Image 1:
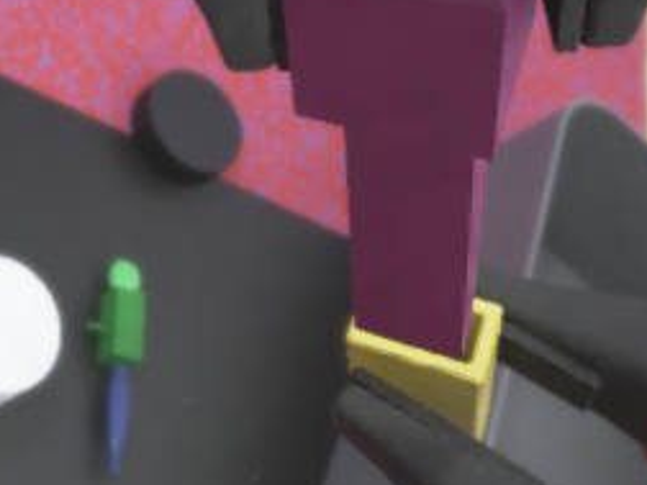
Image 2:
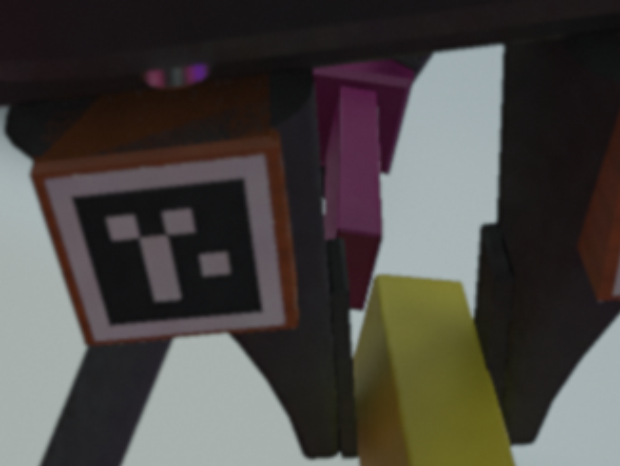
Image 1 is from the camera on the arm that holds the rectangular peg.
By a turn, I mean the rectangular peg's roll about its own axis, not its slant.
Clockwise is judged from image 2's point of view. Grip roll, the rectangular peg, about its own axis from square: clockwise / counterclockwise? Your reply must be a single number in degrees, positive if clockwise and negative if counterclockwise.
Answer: -21

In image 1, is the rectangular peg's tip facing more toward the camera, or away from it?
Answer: away

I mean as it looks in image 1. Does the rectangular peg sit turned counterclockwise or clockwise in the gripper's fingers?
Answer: clockwise

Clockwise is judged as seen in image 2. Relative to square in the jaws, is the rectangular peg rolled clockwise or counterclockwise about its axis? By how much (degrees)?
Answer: 21° counterclockwise
